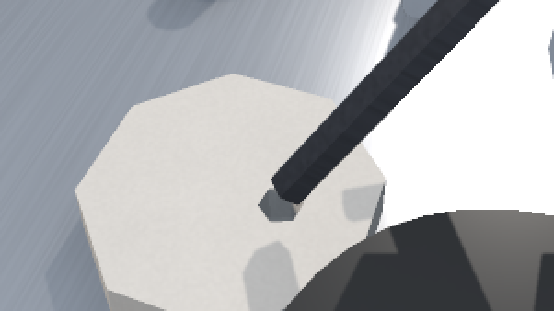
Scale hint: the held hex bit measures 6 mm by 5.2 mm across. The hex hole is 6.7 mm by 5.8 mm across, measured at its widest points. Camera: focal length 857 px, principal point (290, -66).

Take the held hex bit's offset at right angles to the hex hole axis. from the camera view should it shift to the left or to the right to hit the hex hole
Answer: to the left
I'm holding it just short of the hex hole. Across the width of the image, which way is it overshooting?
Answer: To the right.
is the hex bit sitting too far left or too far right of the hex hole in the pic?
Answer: too far right
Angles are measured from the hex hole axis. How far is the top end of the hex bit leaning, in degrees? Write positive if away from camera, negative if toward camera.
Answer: +2°
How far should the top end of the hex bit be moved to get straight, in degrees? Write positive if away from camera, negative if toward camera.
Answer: -2°
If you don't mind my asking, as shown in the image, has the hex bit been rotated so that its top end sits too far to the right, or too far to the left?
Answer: Its top end sits 33° too far to the right.
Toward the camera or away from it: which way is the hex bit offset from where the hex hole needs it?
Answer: Toward
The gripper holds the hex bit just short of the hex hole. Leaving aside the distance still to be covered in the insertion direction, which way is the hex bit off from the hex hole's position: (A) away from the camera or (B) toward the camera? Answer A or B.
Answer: B
